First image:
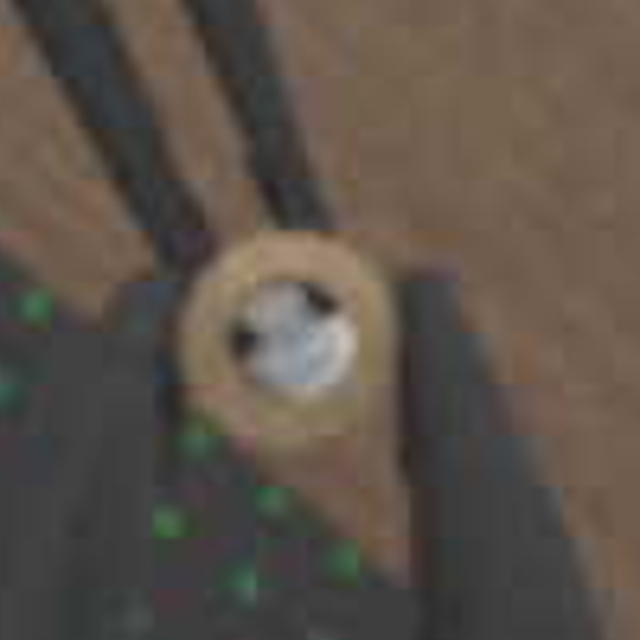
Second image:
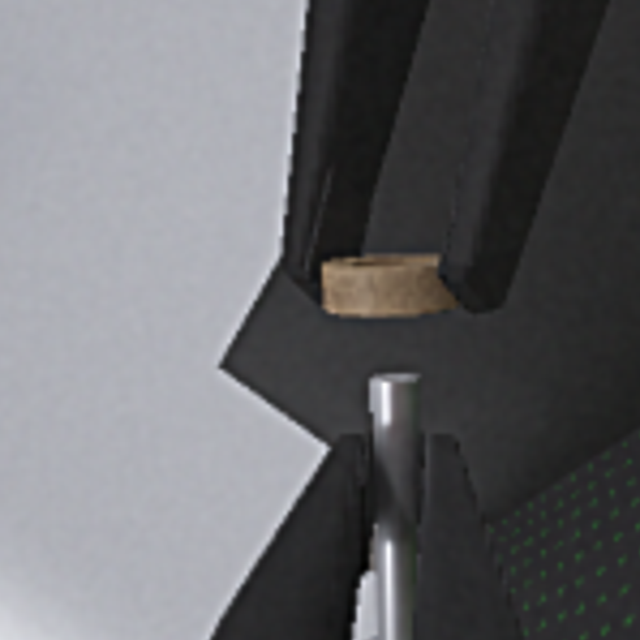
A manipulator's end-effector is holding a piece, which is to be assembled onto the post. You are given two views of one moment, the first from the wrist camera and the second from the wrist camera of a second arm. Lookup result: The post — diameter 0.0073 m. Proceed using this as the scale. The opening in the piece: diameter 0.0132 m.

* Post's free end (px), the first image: [269, 300]
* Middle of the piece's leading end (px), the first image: [291, 346]
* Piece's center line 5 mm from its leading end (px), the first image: [289, 340]
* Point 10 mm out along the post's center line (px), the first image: [263, 291]
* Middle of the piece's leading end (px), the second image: [394, 306]
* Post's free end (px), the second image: [395, 377]
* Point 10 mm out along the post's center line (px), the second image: [394, 313]
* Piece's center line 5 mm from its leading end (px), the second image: [392, 275]
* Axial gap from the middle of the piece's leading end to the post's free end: 10.5 mm
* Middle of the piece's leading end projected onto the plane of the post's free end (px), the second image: [395, 371]
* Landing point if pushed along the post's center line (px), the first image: [296, 352]
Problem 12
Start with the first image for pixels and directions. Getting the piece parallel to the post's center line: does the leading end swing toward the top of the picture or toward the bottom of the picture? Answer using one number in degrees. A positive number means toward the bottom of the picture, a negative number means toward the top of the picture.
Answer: -2
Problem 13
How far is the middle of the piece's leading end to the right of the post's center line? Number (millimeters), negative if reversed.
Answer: 3.1
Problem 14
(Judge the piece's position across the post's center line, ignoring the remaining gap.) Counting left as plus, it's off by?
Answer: -3.1 mm
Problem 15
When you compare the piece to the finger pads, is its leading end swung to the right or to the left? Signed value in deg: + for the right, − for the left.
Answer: 0
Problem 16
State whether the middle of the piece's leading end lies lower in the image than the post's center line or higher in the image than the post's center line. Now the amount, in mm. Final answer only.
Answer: 6.0 mm lower
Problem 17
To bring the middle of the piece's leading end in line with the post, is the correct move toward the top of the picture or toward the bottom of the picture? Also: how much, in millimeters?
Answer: 6.0 mm up
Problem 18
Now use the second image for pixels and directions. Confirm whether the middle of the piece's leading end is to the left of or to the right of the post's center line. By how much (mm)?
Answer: 0.0 mm
